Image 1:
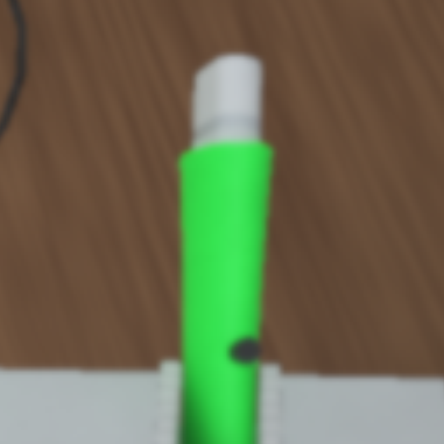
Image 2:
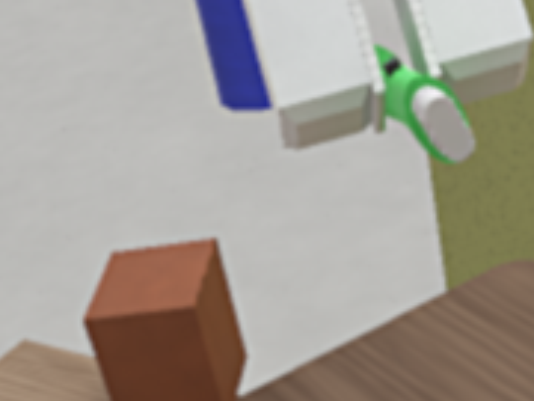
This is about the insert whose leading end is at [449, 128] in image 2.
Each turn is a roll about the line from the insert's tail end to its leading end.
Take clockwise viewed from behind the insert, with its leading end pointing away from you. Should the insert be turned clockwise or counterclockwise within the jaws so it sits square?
counterclockwise
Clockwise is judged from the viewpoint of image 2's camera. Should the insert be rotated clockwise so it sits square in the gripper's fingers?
yes
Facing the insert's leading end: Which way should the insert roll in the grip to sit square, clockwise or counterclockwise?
clockwise
